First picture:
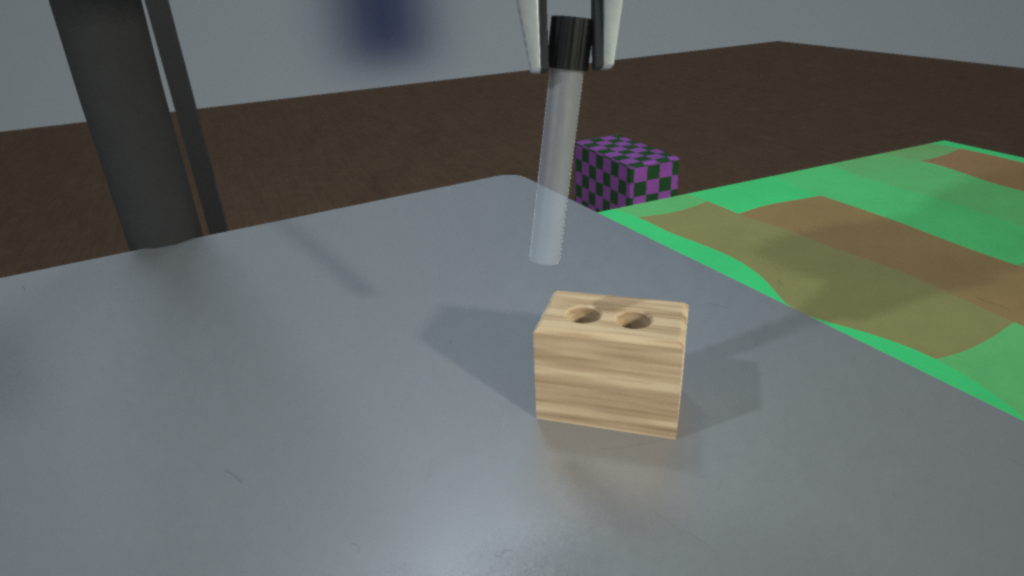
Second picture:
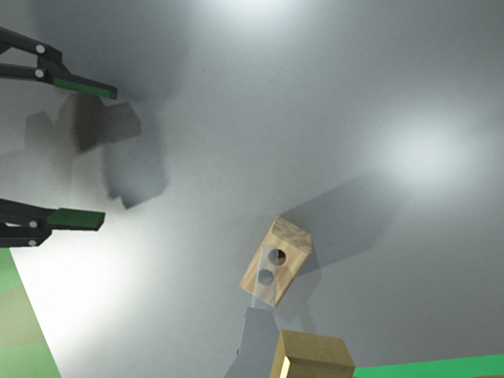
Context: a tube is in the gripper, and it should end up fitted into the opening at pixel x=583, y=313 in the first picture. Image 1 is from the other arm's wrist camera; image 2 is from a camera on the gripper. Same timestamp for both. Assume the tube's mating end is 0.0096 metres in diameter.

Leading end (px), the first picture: (544, 260)
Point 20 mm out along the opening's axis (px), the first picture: (583, 259)
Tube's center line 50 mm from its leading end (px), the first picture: (563, 94)
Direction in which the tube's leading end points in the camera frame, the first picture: [-0.09, 0.93, 0.34]
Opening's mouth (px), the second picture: (277, 257)
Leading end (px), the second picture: (269, 250)
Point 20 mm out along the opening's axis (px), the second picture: (273, 271)
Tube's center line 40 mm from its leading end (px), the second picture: (264, 301)
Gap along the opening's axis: 22.1 mm
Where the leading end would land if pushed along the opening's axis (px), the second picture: (274, 237)
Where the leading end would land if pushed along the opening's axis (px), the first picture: (546, 322)
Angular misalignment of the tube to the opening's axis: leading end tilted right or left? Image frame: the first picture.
Left
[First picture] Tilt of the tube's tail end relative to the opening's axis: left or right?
Right
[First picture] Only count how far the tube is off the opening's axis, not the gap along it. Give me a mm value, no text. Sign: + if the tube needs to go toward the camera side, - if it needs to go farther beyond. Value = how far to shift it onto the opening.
-5.5
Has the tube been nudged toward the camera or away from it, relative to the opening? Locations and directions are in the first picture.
Toward it
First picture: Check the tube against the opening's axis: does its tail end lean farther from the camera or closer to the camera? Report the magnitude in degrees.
Farther, 7°
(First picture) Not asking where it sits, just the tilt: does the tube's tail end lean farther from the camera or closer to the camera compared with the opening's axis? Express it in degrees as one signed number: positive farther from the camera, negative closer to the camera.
+7
